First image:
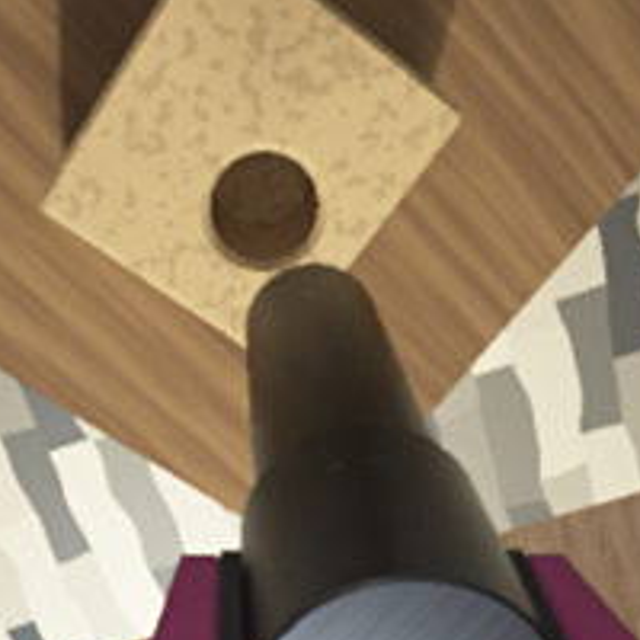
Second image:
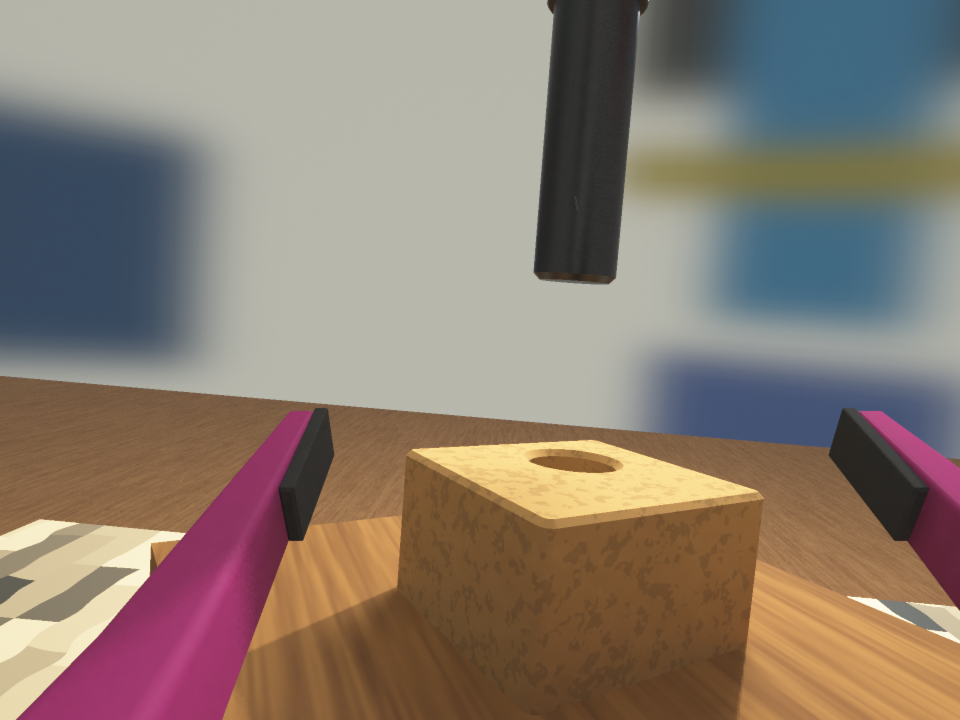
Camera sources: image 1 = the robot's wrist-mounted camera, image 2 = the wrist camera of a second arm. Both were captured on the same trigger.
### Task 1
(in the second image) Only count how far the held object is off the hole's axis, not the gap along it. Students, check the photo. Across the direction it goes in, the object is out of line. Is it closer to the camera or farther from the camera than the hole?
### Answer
Farther
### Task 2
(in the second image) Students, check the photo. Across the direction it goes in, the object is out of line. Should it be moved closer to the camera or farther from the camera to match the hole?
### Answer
Closer
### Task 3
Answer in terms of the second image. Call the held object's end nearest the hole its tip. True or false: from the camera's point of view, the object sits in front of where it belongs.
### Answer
False
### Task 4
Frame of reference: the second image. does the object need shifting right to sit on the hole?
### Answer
yes
